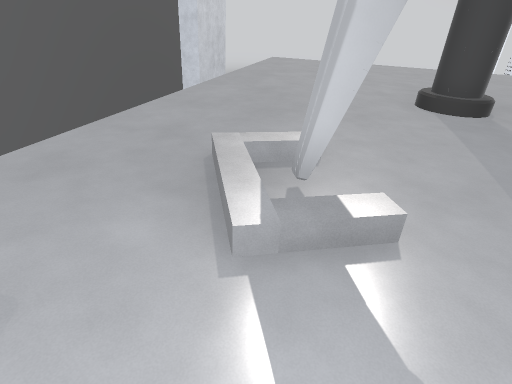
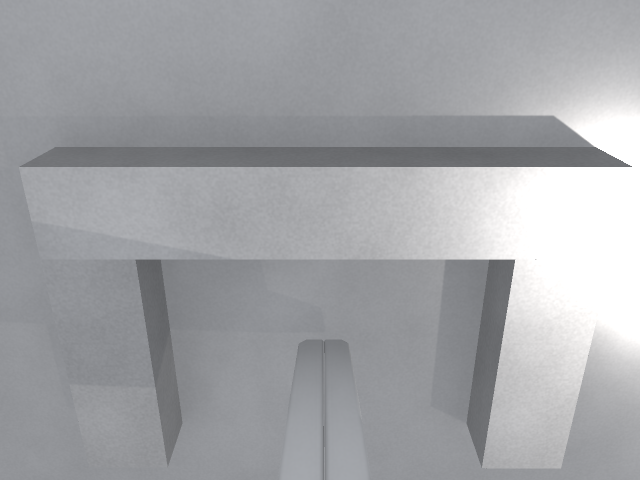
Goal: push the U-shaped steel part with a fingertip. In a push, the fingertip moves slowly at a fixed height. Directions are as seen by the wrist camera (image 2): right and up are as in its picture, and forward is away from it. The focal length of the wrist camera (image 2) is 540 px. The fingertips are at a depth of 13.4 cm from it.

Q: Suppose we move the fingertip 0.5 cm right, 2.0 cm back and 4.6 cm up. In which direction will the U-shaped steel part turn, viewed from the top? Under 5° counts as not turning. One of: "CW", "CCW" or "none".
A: none
